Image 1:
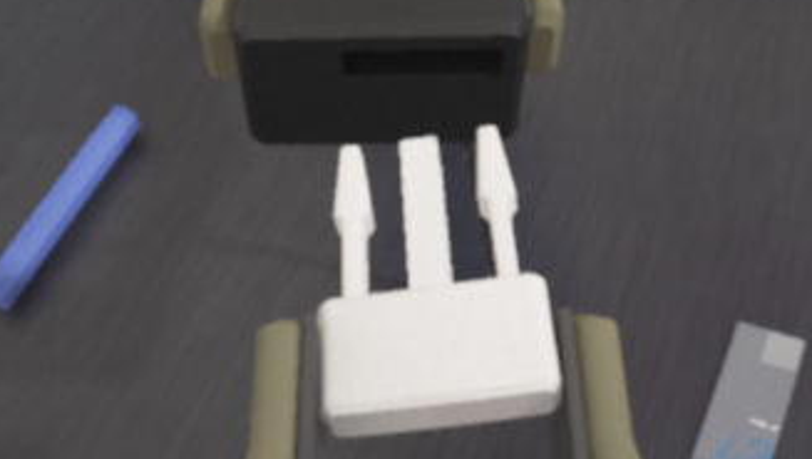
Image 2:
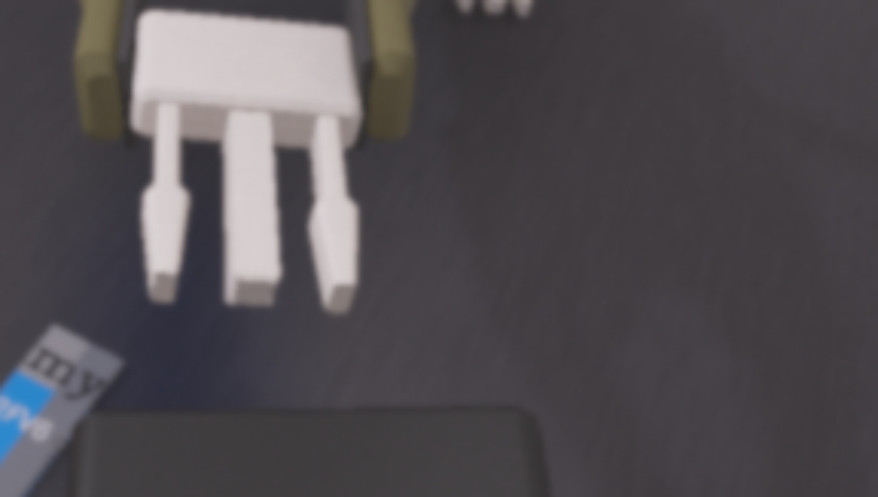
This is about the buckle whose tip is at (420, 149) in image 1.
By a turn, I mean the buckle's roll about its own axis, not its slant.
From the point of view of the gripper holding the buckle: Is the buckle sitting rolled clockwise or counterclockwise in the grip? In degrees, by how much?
9 degrees counterclockwise

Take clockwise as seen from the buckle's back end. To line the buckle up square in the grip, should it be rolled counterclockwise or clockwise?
Clockwise

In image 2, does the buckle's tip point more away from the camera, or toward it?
Toward

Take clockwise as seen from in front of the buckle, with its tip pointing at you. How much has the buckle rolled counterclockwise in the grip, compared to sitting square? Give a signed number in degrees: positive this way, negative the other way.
-9

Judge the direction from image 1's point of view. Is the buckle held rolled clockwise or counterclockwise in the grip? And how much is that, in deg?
9 degrees counterclockwise
